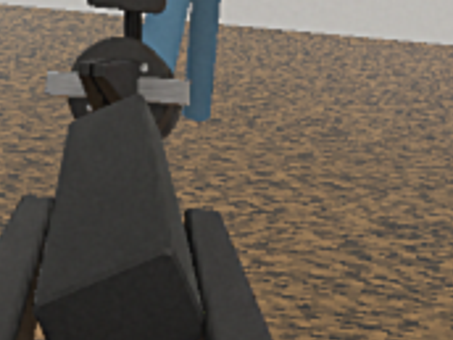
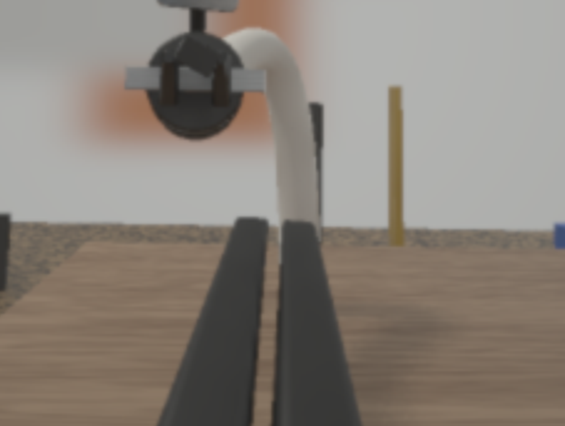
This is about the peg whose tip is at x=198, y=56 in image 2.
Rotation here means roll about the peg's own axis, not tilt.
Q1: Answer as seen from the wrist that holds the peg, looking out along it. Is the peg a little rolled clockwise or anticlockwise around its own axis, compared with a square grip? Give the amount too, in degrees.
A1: Anticlockwise, 27°
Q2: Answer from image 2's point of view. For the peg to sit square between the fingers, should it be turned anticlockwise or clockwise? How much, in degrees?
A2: Anticlockwise, 27°
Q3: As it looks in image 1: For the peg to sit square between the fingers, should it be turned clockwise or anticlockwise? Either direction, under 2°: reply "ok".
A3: Clockwise
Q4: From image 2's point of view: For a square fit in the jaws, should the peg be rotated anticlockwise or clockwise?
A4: Anticlockwise
